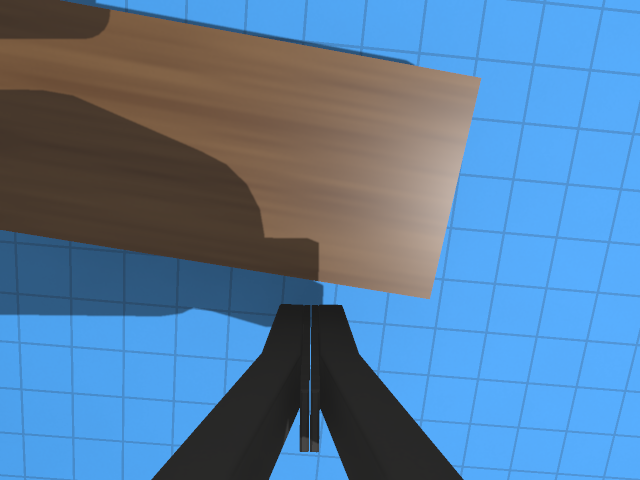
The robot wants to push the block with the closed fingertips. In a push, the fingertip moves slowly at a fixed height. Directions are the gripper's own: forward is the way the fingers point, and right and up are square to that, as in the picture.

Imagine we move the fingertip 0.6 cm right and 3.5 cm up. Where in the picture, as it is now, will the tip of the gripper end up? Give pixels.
(339, 190)

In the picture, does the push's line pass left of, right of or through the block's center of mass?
Right of it

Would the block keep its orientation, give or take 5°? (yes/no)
no

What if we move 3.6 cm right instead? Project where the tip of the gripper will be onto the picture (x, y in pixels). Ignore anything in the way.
(452, 329)
